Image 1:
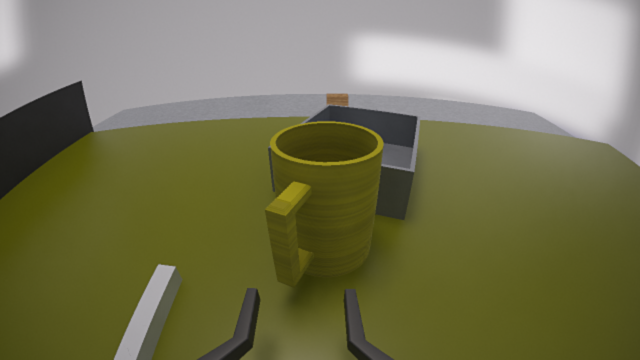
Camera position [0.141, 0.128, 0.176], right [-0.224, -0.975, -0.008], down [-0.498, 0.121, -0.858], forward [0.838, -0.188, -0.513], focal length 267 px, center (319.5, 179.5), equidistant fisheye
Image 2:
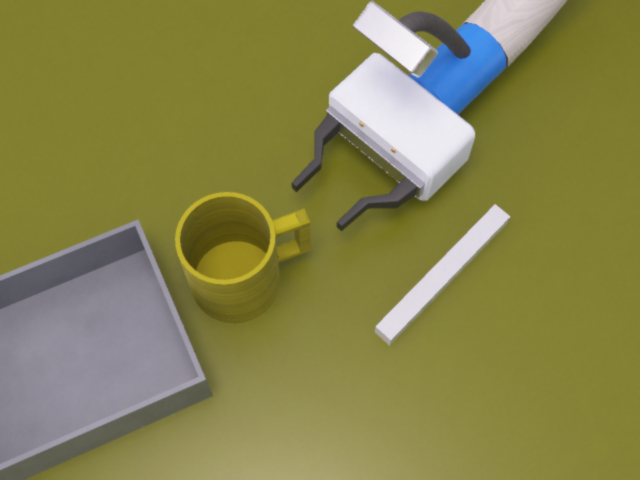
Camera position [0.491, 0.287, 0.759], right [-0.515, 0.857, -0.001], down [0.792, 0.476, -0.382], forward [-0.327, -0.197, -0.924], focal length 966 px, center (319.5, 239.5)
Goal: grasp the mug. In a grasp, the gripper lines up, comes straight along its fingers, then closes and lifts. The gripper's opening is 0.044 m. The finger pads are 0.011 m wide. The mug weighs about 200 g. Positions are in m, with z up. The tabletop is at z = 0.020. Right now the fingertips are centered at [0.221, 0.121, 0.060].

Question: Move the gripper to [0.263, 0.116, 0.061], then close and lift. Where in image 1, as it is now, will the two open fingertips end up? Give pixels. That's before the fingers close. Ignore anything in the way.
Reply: [262, 239] and [331, 239]

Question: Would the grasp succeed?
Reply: Yes.
